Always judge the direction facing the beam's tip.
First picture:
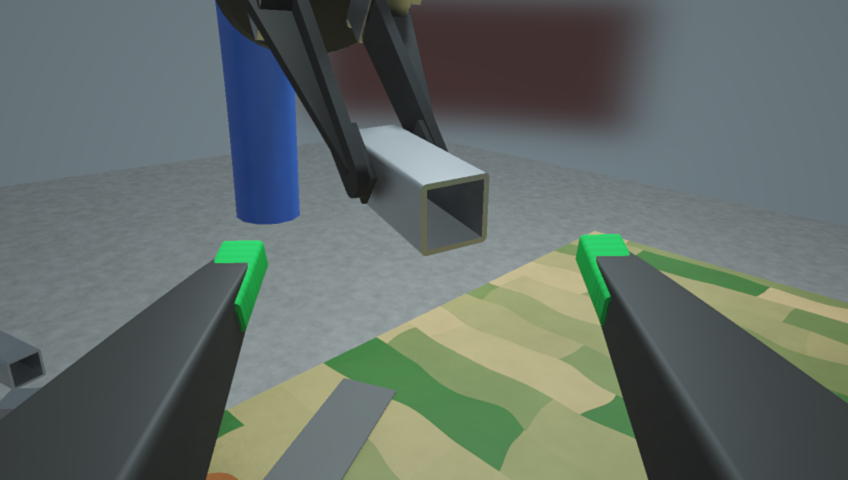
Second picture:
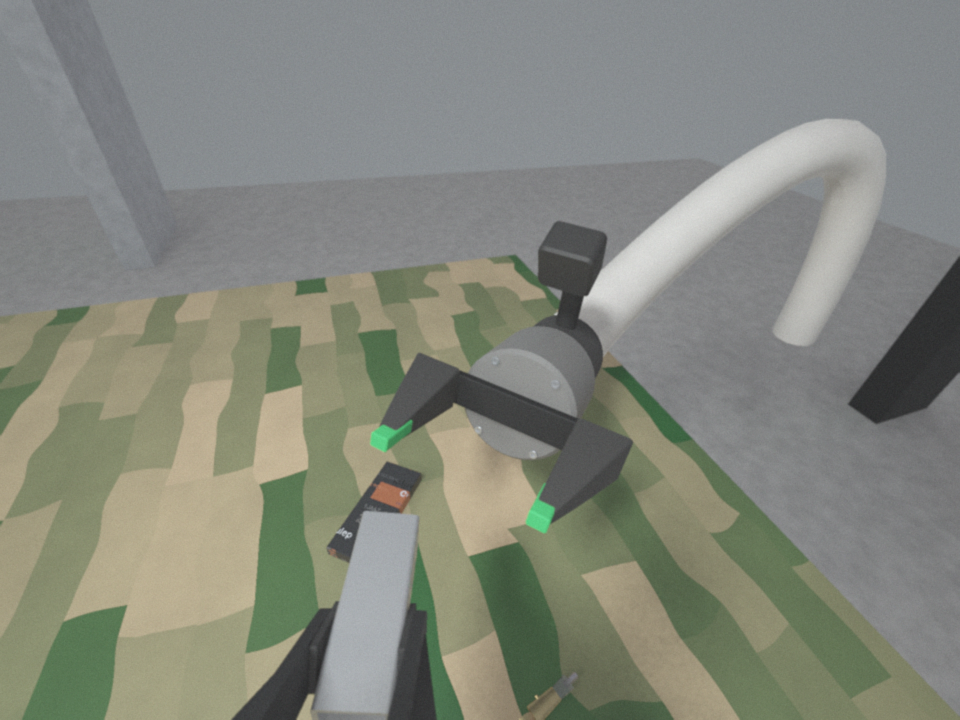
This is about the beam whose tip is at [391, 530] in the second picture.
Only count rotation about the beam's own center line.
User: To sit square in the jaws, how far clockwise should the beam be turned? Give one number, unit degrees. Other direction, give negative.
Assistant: 5
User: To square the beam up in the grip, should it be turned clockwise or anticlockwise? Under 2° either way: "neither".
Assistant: Clockwise
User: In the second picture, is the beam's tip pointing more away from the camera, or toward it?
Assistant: Away
